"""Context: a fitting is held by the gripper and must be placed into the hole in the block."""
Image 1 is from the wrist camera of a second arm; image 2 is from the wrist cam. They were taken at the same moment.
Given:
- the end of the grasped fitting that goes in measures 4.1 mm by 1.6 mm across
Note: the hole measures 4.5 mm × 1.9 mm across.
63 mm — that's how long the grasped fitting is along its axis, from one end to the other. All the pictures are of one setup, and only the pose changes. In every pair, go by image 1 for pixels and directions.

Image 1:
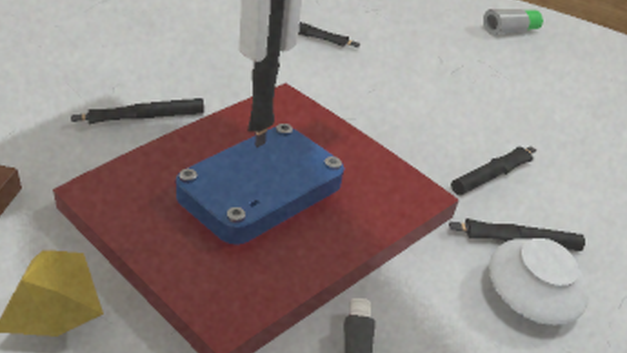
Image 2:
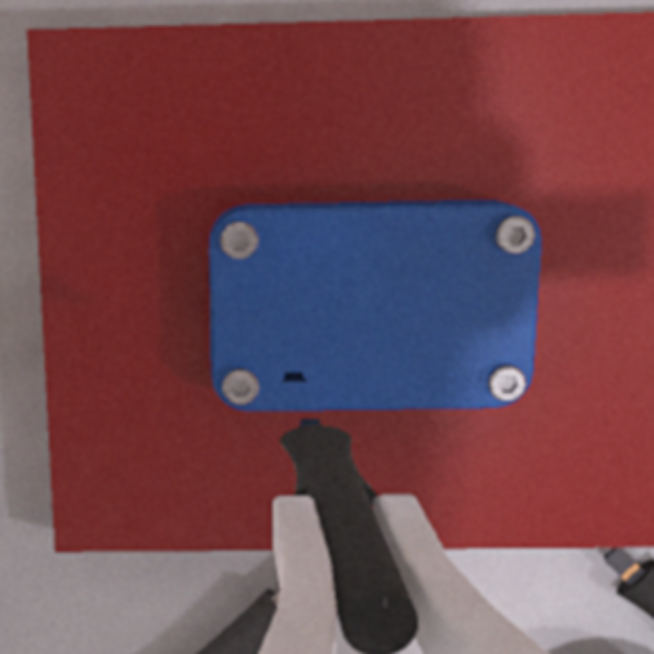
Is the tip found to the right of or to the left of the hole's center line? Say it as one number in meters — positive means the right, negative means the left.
0.0000

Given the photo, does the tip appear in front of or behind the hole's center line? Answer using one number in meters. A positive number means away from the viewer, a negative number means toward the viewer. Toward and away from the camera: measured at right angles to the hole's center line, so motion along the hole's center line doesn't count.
0.0000

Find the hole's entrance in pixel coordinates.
(254, 203)

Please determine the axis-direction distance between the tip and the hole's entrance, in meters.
0.0270 m

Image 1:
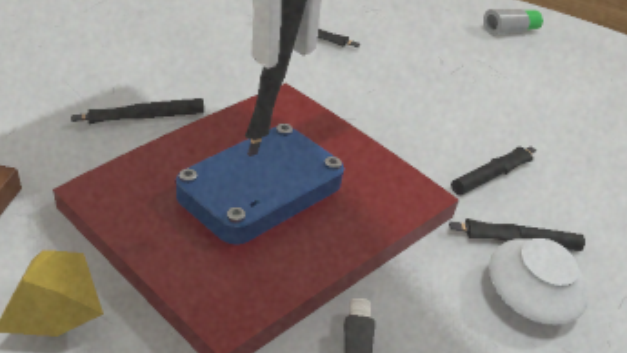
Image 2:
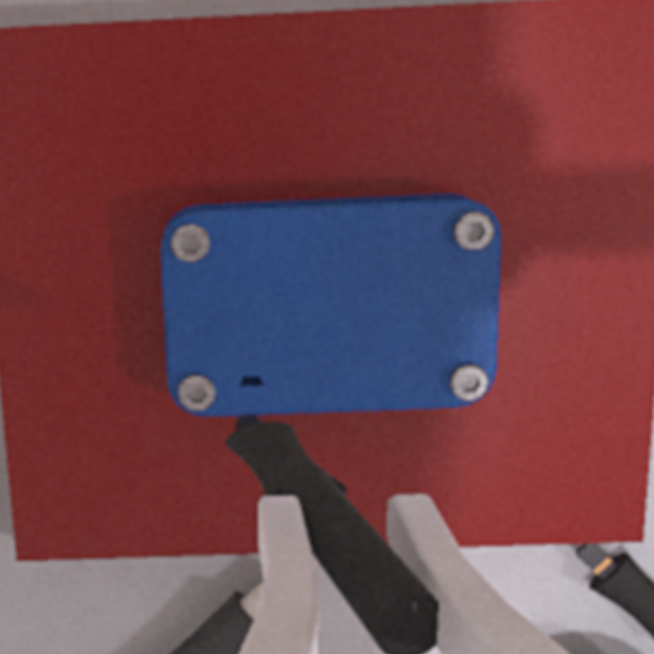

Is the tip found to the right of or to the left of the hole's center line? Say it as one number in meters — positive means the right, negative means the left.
-0.0023

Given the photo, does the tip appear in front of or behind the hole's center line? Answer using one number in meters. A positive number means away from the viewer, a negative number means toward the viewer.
-0.0008

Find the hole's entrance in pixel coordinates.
(254, 203)

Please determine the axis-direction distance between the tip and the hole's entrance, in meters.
0.0231 m

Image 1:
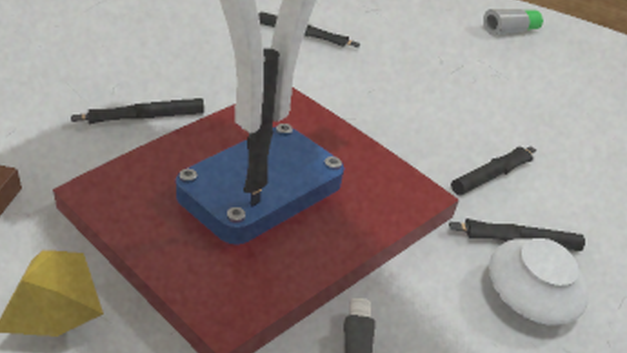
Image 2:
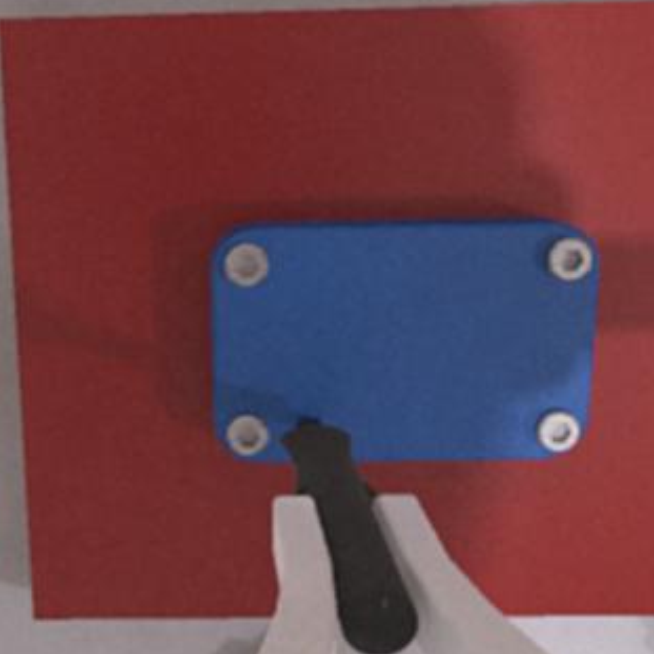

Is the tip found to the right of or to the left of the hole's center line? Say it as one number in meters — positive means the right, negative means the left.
0.0000

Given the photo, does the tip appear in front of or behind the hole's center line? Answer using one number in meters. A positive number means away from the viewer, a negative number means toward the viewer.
0.0001

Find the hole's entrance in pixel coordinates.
(254, 203)

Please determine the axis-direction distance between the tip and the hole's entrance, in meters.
0.0002 m

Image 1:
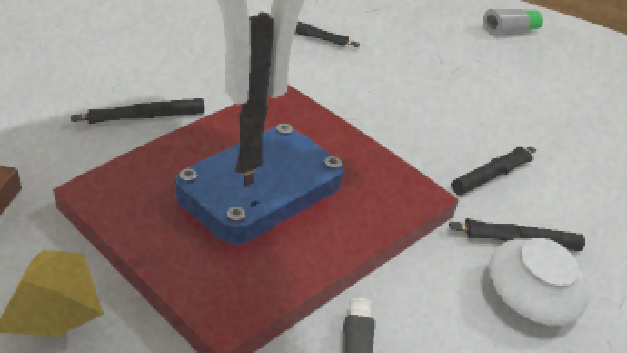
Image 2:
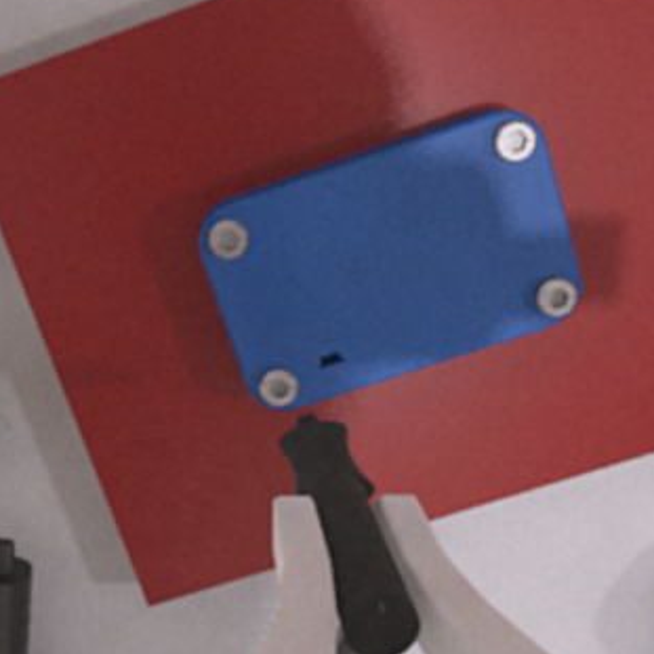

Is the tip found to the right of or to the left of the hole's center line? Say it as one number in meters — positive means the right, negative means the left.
-0.0029

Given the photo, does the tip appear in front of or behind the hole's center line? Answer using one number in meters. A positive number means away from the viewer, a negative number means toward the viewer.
-0.0077

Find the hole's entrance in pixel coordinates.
(254, 203)

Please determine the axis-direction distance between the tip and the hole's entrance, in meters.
0.0153 m

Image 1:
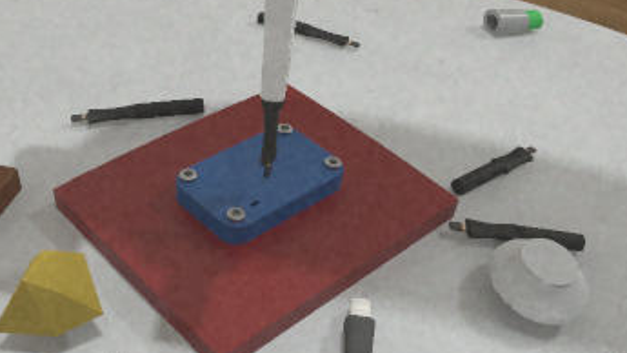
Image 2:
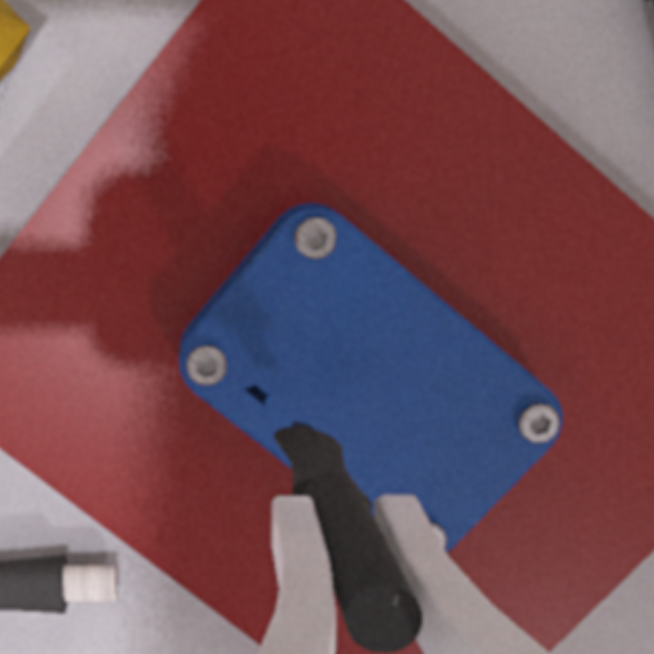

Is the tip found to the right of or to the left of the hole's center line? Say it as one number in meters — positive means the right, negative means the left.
0.0037

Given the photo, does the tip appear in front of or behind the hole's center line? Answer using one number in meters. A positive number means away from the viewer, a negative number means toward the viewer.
0.0063

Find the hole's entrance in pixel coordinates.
(254, 203)

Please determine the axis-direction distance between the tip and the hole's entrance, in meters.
0.0085 m
